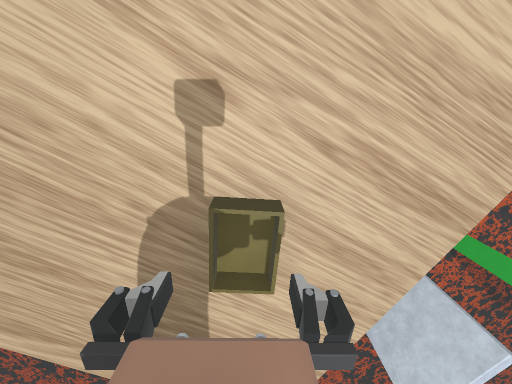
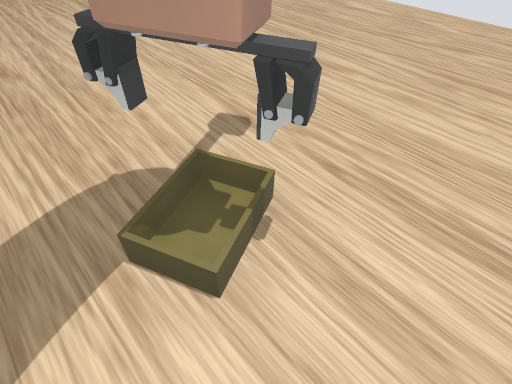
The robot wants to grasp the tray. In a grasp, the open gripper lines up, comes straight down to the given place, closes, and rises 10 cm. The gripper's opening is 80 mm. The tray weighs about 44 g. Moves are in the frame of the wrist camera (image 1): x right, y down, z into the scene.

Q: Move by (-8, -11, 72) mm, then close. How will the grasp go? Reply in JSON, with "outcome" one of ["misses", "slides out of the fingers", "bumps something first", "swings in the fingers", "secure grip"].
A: {"outcome": "bumps something first"}

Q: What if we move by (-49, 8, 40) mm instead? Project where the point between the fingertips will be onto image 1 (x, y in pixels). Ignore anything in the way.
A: (181, 271)

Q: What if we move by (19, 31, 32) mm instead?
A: (258, 302)

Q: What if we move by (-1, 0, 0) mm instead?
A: (230, 282)

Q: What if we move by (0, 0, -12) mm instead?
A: (229, 290)

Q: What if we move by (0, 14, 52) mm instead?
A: (238, 273)

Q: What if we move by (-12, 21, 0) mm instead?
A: (213, 312)
